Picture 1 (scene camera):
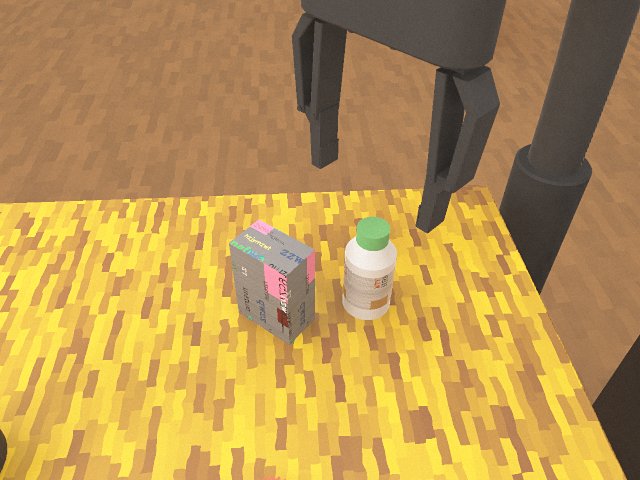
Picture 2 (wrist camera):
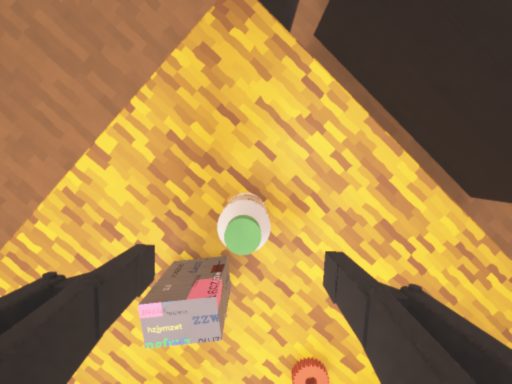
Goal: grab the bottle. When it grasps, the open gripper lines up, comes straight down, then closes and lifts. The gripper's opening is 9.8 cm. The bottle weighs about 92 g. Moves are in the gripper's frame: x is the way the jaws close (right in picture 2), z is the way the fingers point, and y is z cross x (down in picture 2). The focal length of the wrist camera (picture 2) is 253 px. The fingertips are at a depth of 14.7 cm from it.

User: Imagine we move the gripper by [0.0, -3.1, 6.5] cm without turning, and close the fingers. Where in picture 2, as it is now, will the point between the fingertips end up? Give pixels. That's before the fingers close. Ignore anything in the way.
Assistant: [245, 197]

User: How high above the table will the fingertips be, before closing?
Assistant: 7.3 cm

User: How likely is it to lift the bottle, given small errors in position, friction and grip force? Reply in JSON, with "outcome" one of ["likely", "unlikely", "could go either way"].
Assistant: {"outcome": "unlikely"}
